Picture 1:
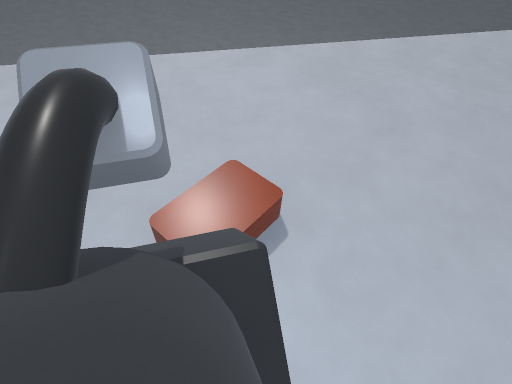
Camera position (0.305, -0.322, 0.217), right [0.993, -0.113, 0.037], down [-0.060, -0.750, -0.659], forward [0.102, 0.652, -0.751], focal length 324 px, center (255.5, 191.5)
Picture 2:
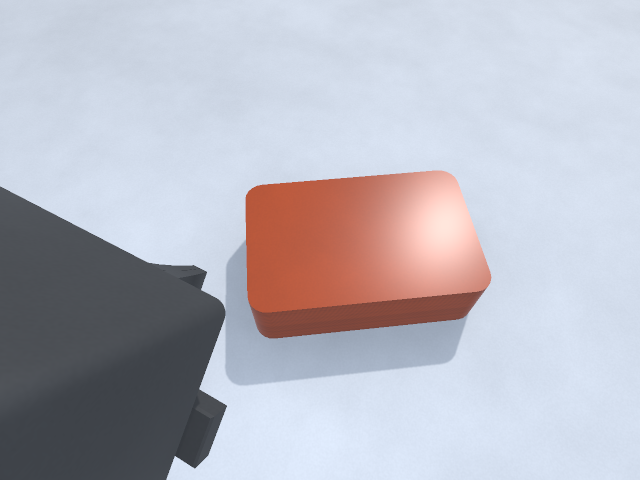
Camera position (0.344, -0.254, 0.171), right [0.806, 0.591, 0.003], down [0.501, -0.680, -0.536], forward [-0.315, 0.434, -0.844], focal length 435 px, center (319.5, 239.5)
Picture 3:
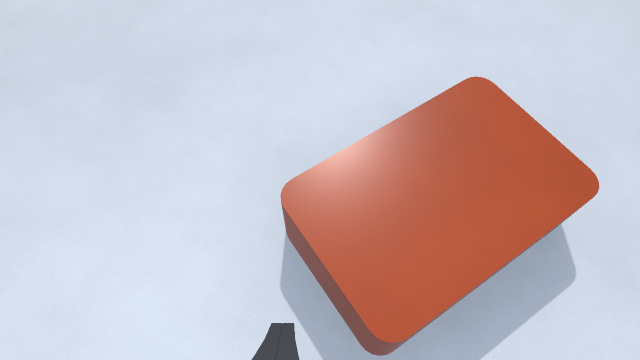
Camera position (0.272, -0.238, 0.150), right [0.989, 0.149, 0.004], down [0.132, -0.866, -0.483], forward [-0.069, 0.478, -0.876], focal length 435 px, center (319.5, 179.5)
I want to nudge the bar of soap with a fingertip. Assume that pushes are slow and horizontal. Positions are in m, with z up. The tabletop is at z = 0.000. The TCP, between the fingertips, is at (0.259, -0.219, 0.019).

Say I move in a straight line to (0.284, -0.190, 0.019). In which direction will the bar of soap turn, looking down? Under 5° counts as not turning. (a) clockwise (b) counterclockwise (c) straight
c
